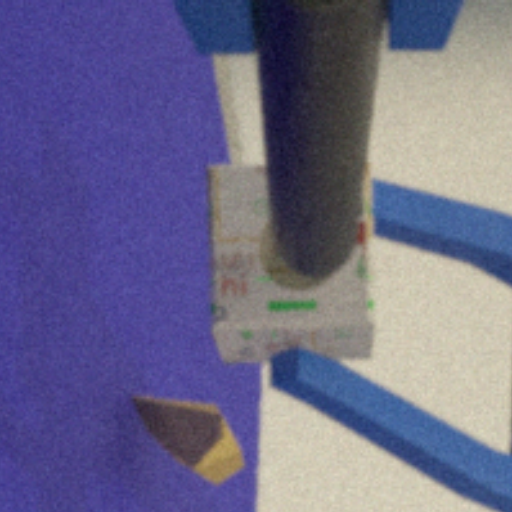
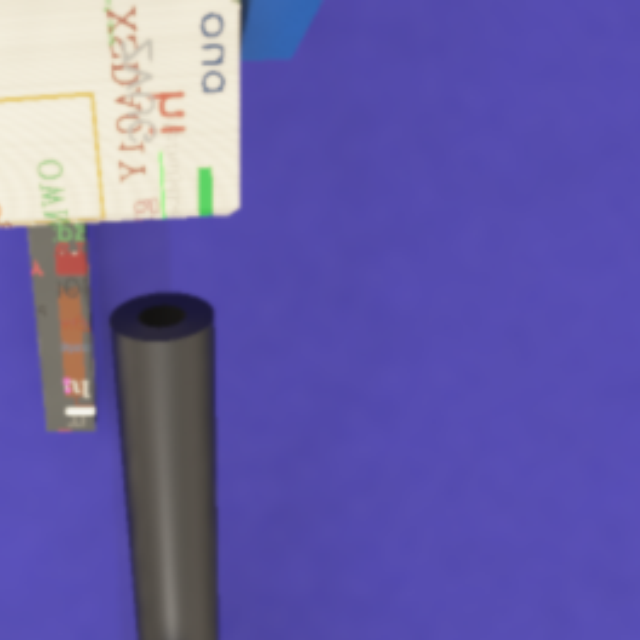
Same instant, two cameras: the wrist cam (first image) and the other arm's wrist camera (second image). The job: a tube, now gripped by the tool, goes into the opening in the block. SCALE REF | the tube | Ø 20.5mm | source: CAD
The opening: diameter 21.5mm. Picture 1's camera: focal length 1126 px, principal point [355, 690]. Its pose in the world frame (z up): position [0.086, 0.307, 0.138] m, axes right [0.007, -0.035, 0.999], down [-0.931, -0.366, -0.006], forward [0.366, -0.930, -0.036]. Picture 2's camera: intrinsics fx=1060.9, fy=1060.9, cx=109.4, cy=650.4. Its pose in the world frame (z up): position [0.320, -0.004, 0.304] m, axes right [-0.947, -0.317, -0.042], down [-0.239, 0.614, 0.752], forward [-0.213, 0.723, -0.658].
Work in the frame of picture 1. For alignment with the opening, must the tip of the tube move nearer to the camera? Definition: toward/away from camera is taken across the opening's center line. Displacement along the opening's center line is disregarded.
no
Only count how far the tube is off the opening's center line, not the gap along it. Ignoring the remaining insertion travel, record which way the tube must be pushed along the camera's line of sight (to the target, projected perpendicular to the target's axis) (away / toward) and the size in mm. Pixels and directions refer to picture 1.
Away, 5.5 mm
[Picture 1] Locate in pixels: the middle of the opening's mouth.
[299, 248]
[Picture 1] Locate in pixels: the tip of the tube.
[314, 233]
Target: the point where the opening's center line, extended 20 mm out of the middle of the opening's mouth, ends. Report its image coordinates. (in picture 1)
[296, 218]
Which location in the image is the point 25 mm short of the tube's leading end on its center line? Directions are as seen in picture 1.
[315, 189]
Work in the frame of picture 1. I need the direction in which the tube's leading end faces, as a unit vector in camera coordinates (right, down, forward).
[-0.04, -0.03, 1.00]
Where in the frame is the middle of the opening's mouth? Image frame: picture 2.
[126, 178]
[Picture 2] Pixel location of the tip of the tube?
[161, 316]
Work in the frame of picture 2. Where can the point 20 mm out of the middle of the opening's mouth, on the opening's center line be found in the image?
[133, 283]
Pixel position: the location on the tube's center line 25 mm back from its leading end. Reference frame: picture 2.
[167, 427]
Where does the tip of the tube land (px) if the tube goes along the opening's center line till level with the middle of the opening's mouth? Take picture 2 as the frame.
[154, 186]
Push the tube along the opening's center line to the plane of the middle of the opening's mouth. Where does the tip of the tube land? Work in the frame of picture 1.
[316, 269]
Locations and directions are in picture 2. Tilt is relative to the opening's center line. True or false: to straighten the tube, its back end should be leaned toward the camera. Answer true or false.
false
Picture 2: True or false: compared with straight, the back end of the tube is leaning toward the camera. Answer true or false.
true
